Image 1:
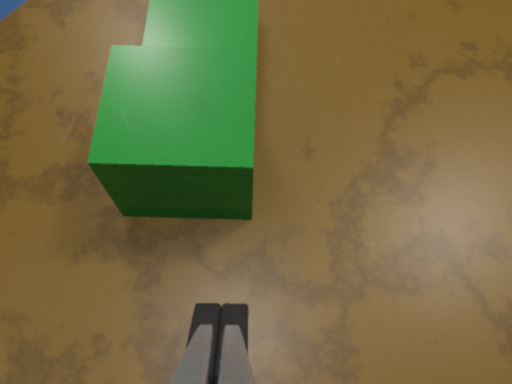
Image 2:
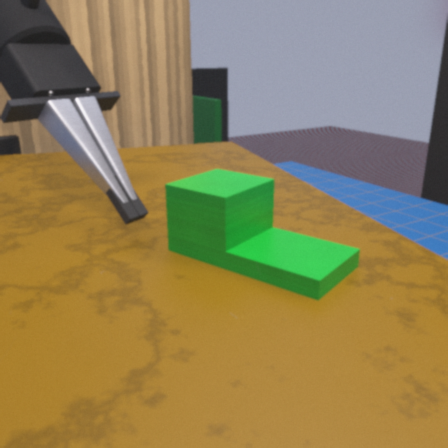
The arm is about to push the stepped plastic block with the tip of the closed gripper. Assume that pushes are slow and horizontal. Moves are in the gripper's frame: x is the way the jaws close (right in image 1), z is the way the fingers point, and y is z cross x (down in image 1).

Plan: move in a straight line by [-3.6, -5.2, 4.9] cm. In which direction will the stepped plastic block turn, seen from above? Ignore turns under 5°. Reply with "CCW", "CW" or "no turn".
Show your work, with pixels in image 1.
The push goes from [221, 313] to [143, 145].
In image 1, it goes mostly up.
The center of mass is at [190, 114]. Projected to the push's height, it's at [192, 124].
The push's line passes left of the center of mass.
Pushing up, left of the center of mass, turns it clockwise.
Answer: CW
